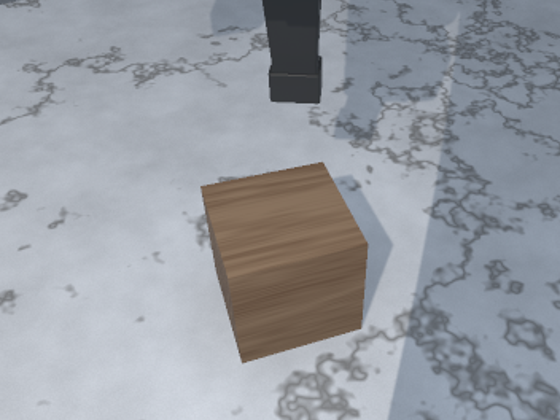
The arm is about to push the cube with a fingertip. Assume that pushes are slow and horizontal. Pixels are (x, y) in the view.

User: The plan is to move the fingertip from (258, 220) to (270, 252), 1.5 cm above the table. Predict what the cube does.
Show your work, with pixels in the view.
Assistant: In the view, it goes mostly down.
The center of mass is at (283, 259). Projected to the push's height, it's at (285, 282).
The push's line passes through the center of mass.
Pushing down, through the center of mass, slides it with almost no turn.
Answer: It slides along with almost no turn.
